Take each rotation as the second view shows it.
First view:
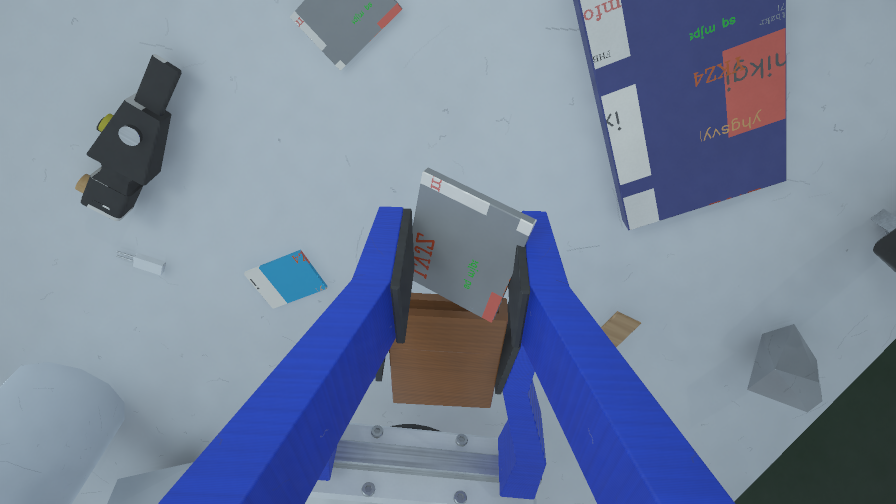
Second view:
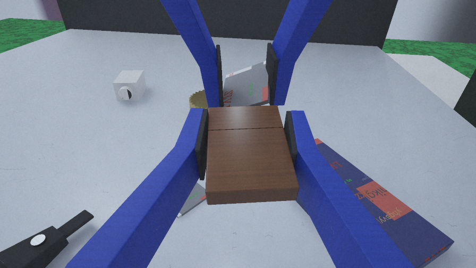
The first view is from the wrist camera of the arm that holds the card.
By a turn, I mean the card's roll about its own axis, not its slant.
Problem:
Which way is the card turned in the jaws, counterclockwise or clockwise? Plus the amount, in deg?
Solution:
Counterclockwise, 25°
